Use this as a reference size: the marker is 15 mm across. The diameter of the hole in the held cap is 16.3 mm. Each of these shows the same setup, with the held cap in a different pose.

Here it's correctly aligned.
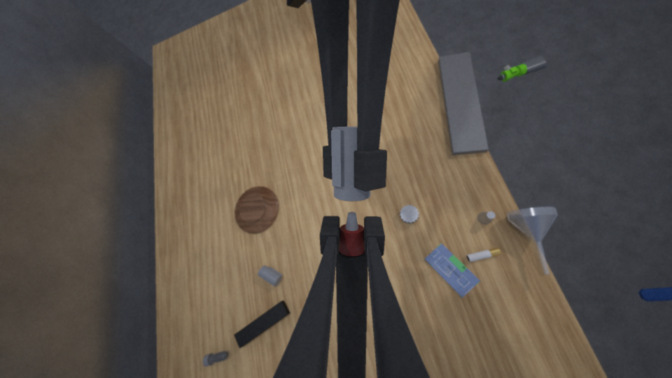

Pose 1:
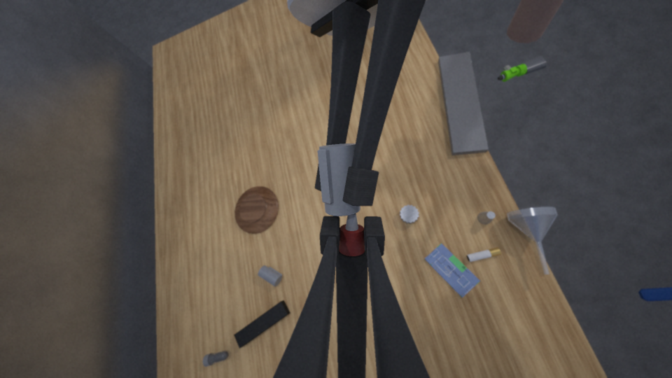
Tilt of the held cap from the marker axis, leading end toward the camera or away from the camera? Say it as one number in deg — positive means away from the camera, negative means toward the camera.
-1.9
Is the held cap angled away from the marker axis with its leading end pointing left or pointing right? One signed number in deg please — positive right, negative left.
3.7
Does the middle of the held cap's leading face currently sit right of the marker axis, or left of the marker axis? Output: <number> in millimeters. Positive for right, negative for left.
-5.2

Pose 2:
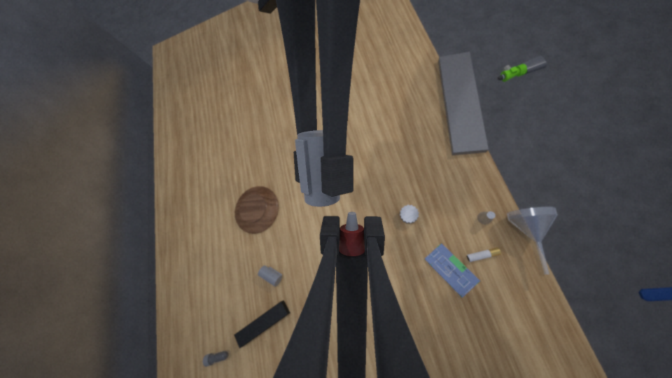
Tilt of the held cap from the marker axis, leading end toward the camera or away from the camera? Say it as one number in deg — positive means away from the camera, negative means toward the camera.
6.6
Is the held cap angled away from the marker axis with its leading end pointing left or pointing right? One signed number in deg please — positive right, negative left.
2.3
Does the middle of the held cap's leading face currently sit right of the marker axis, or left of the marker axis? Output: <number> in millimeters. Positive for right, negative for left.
-16.4

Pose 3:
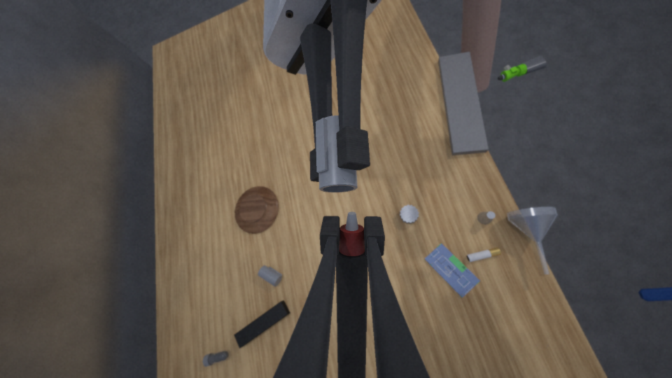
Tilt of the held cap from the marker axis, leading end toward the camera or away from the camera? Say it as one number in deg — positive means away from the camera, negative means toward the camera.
-27.2
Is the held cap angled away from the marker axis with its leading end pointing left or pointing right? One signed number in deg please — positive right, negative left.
2.4
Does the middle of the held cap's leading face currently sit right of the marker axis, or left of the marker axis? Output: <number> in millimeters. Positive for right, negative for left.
-7.2

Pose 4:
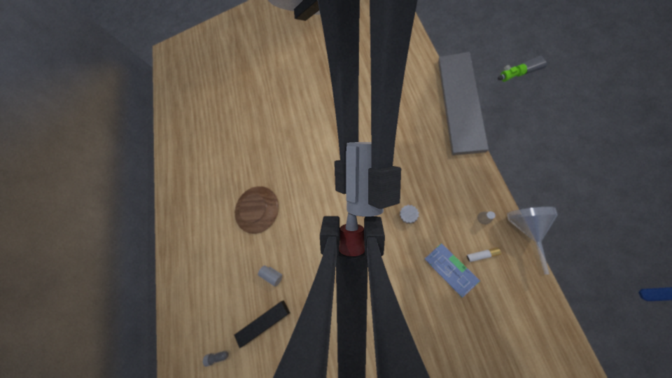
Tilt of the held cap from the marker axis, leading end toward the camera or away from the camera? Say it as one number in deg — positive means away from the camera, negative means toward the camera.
-2.1
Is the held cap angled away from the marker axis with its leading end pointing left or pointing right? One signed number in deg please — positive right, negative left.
-0.3
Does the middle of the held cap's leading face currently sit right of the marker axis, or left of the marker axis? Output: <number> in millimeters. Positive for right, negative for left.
7.1

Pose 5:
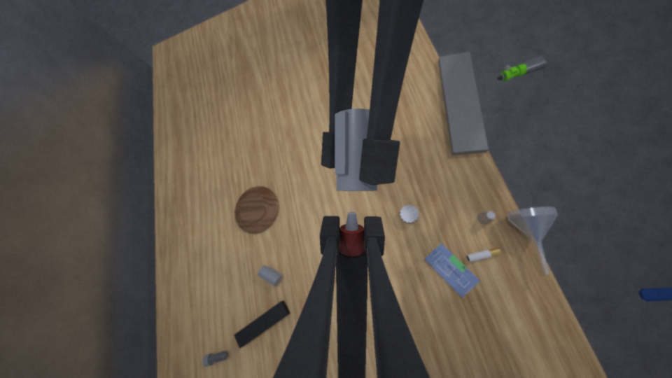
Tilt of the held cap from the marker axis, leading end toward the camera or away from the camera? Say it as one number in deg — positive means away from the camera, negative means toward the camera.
-14.4
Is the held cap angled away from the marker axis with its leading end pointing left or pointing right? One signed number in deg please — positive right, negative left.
0.1
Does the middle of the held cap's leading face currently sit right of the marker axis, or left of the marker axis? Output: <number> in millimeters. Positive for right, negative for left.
2.5

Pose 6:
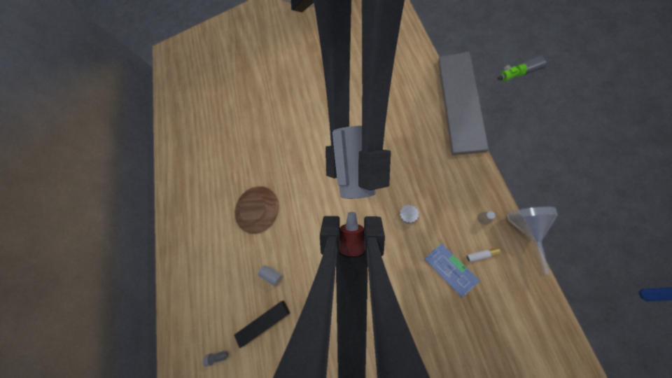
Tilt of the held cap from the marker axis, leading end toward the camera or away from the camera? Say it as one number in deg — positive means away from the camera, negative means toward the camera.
-7.7
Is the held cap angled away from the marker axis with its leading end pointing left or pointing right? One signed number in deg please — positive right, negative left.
5.4
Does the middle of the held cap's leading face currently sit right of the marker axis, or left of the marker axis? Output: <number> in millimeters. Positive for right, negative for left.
3.3

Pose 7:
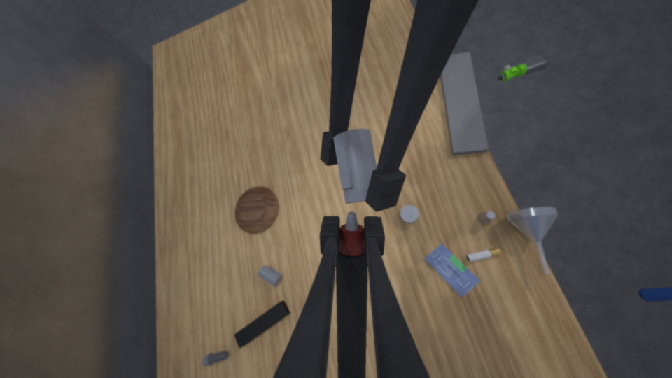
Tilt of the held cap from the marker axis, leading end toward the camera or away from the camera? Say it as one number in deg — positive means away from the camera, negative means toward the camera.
-19.0
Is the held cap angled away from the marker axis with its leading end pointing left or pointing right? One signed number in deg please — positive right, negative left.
10.3
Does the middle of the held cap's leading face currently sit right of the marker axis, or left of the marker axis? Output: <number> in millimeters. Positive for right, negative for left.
6.5
